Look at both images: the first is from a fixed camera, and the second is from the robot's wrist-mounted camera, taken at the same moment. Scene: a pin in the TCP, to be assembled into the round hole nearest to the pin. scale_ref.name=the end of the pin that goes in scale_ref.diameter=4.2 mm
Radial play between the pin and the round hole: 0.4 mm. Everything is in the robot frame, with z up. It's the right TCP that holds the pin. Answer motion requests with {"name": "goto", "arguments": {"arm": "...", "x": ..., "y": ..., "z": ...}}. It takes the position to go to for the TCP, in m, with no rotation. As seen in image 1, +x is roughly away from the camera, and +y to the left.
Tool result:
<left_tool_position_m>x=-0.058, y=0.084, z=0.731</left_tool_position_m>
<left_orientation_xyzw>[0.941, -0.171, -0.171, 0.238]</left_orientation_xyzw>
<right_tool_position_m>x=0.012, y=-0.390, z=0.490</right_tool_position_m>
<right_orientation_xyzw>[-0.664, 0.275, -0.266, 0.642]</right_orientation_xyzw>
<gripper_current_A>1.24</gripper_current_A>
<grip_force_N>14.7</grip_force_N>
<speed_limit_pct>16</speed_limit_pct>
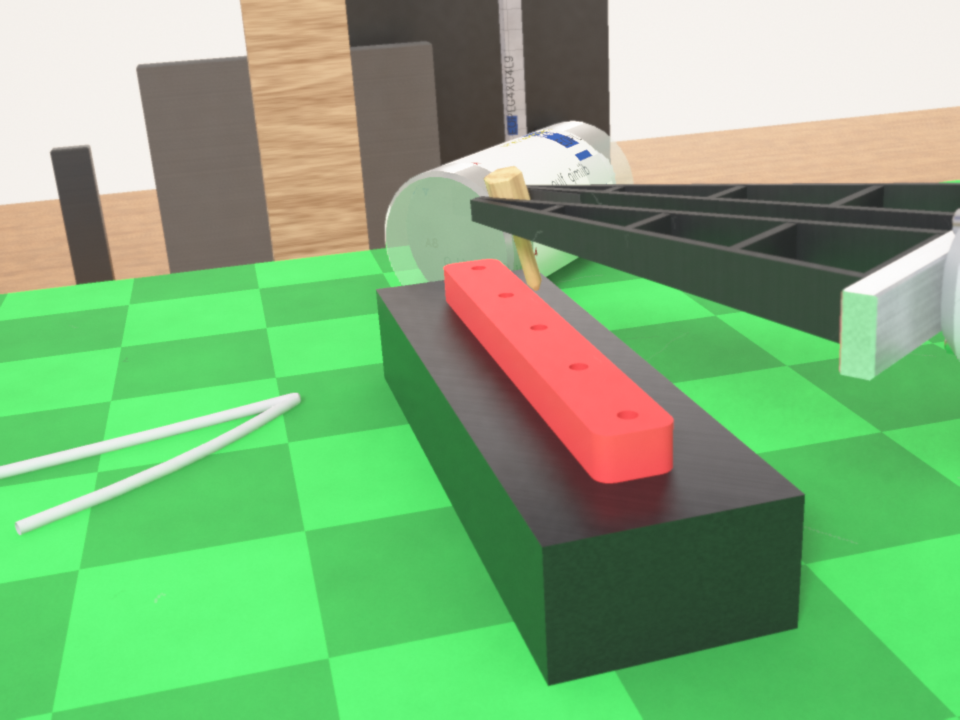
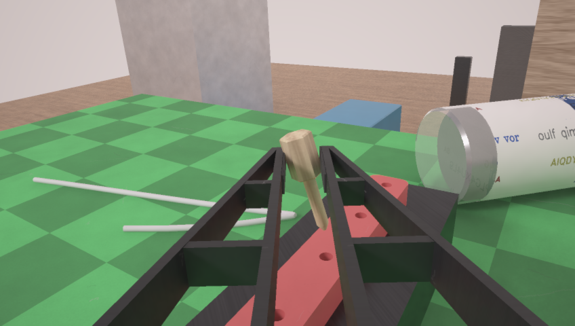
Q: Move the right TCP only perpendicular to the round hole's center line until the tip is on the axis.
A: {"name": "goto", "arguments": {"arm": "right", "x": 0.012, "y": -0.390, "z": 0.490}}
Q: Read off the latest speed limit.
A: 16%
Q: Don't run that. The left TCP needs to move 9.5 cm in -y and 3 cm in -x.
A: {"name": "goto", "arguments": {"arm": "left", "x": -0.088, "y": -0.011, "z": 0.731}}
